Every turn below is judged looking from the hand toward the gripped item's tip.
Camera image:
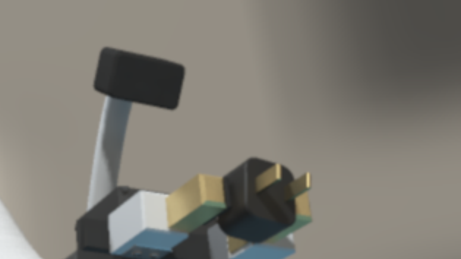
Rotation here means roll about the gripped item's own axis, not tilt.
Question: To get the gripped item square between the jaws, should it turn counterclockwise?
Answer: No
